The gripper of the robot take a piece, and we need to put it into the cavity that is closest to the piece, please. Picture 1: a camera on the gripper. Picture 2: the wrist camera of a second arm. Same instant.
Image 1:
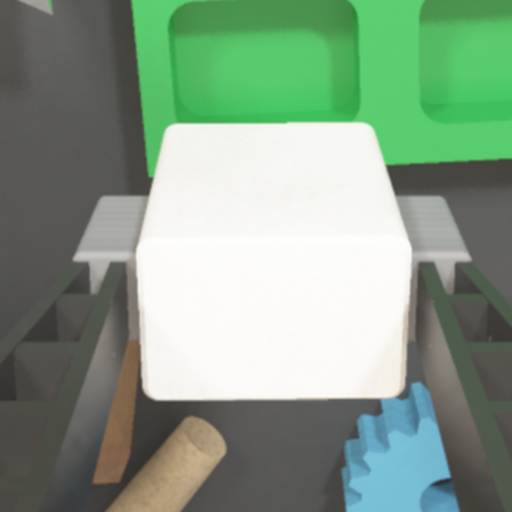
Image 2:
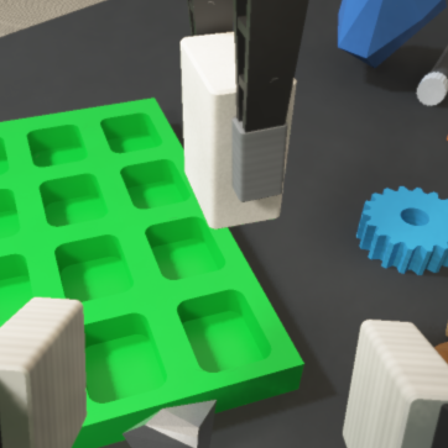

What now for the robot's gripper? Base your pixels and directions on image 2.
Roll the piece 2.9 deg counterclockwise, as seen from its back end. Then guide it straight in.
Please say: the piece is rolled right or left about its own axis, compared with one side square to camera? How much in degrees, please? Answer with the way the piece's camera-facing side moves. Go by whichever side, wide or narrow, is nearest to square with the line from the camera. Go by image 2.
right, 18.7 deg
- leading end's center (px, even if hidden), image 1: (269, 189)
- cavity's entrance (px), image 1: (265, 66)
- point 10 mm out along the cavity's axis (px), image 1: (265, 81)
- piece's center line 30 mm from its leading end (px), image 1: (272, 285)
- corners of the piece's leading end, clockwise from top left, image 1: (169, 127), (369, 126), (365, 248), (173, 249)
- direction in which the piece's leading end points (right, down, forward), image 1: [-0.02, -0.33, 0.94]
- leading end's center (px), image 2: (230, 193)
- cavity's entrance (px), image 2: (222, 328)
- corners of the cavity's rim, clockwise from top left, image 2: (173, 302), (239, 286), (276, 356), (203, 376)
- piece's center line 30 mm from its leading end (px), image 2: (234, 94)
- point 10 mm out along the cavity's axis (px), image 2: (223, 310)
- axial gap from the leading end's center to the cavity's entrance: 60.7 mm
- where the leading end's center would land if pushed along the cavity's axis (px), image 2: (225, 327)
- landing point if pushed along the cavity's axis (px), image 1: (265, 71)
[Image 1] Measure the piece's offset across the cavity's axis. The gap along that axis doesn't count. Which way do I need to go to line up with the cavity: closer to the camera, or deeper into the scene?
Closer to the camera.
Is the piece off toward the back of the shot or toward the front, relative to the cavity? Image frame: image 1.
Toward the back
